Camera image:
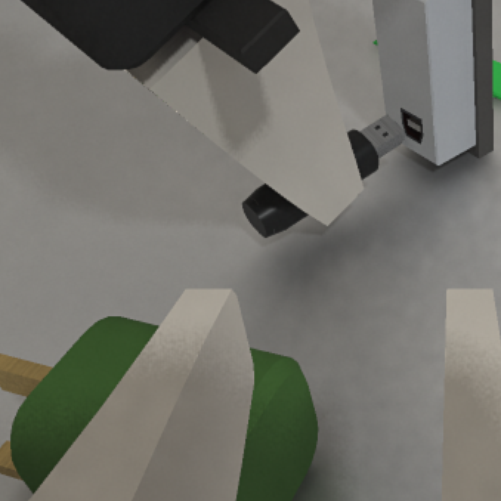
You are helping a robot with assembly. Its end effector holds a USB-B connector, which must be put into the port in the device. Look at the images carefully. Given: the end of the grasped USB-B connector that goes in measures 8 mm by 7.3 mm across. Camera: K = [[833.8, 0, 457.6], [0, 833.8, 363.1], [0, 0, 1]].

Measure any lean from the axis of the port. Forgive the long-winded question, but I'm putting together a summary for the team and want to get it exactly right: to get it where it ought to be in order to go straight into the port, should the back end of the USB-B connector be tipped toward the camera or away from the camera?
Toward

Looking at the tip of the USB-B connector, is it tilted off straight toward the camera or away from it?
Toward

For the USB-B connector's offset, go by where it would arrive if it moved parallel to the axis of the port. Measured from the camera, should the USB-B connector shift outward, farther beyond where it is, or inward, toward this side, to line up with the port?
Outward

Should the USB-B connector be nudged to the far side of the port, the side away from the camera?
Yes

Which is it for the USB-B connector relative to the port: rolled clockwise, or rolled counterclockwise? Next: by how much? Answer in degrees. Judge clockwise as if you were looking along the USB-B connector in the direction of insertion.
clockwise, 16°

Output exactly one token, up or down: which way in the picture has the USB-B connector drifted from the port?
up

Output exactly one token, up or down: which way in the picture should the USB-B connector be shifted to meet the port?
down

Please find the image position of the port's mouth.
(412, 126)

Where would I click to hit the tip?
(395, 130)

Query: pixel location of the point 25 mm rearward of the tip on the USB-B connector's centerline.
(331, 171)

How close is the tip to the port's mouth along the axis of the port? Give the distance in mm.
8 mm

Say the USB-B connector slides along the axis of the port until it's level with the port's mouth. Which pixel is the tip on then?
(416, 119)
